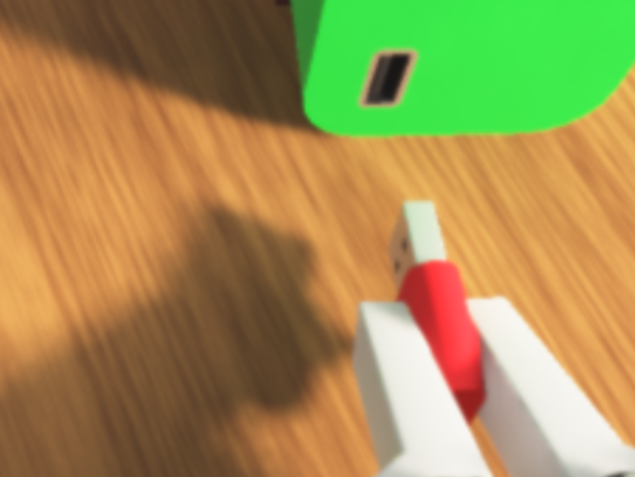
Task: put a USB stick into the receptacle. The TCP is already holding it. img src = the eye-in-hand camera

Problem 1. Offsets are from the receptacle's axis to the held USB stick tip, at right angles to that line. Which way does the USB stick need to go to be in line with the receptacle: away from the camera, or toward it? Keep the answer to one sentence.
It needs to go toward the camera.
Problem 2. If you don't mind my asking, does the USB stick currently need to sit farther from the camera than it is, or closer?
closer
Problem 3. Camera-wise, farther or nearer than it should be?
Farther
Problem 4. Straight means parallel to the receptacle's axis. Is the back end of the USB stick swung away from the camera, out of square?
No
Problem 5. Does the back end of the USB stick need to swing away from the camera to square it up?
Yes
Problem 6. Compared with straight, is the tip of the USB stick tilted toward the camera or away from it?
The tip is tilted 8° away from the camera.
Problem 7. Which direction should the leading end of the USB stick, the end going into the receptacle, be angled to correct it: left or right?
right
